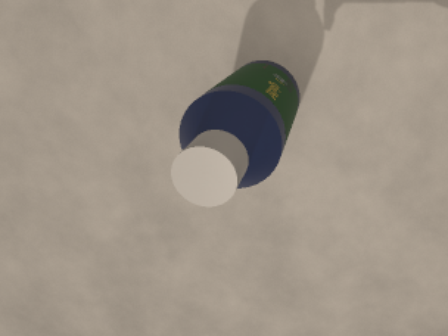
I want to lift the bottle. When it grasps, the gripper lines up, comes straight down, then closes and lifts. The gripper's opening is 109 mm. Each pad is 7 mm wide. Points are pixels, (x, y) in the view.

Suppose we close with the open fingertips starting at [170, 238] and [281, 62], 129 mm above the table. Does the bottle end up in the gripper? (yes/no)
yes
